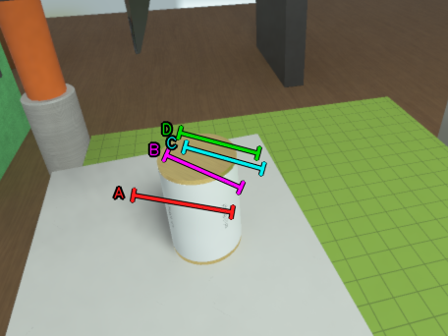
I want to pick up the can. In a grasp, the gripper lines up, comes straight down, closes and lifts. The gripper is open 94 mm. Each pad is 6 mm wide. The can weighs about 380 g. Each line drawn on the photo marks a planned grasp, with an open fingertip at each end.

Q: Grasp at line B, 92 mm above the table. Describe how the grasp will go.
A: It's held firmly, and lifts cleanly.
